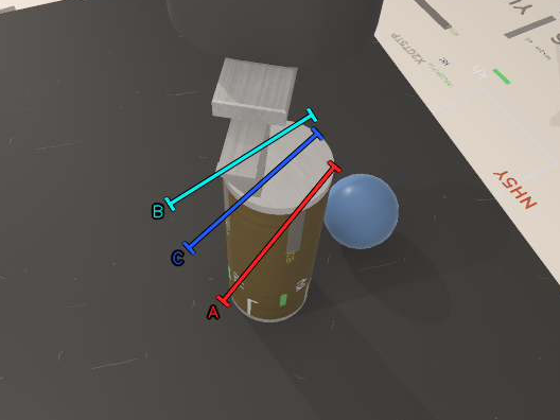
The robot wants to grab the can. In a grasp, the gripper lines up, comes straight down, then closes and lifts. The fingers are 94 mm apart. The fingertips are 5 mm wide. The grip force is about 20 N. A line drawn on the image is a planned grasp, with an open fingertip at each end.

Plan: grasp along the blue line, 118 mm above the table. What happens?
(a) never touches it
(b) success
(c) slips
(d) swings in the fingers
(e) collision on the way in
b
